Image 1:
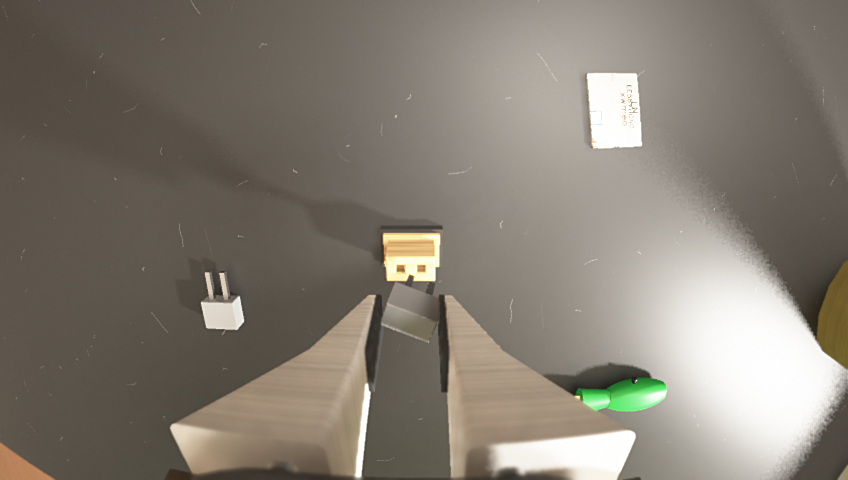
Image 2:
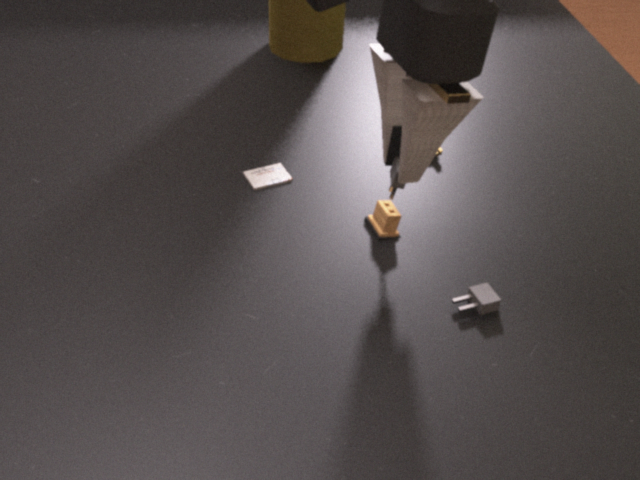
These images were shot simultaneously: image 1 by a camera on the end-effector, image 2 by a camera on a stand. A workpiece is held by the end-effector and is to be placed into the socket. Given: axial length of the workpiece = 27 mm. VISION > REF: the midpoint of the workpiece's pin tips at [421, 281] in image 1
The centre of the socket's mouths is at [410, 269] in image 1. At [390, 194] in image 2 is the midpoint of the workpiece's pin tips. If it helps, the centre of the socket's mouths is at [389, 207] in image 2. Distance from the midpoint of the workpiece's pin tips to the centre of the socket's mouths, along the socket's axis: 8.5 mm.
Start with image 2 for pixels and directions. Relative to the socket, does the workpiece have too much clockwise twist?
Yes.

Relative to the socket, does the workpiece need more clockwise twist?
No.

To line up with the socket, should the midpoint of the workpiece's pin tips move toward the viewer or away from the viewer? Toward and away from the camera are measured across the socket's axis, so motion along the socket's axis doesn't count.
toward

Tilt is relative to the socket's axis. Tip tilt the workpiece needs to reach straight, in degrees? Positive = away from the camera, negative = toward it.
-8.7°

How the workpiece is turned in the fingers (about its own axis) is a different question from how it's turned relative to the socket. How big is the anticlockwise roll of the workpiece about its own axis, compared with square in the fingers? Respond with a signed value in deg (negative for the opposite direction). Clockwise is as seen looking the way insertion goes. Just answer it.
-18.9

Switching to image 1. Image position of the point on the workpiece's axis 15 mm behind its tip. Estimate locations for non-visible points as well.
[414, 303]

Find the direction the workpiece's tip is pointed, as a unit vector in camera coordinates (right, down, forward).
[0.15, -0.41, 0.90]

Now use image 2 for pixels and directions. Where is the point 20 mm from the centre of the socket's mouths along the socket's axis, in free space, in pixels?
[397, 184]

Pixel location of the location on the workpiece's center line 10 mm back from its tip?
[394, 184]

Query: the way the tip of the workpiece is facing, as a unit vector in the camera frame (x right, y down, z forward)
[-0.23, 0.69, 0.68]

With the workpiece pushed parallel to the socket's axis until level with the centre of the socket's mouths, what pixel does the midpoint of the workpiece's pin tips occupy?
[387, 204]

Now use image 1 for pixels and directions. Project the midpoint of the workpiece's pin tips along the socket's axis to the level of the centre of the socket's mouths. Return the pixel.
[421, 269]
